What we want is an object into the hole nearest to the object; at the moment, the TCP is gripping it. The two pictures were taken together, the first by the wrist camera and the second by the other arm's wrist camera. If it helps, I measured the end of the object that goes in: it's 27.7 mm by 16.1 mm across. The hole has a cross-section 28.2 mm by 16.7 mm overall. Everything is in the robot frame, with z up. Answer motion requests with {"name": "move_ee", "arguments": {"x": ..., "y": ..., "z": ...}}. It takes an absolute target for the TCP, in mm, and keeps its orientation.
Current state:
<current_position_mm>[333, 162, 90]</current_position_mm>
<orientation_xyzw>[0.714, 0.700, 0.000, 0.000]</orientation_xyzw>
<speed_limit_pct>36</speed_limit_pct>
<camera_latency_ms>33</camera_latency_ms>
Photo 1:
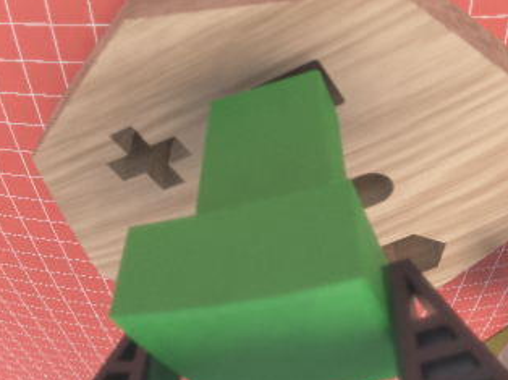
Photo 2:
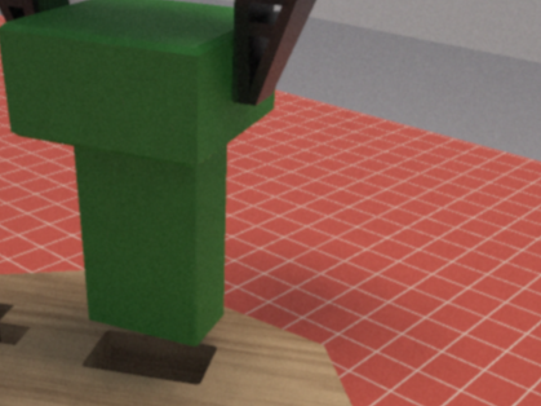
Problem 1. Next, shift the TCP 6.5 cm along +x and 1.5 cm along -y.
{"name": "move_ee", "arguments": {"x": 398, "y": 147, "z": 90}}

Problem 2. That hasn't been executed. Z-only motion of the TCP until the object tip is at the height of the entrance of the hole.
{"name": "move_ee", "arguments": {"x": 333, "y": 162, "z": 82}}
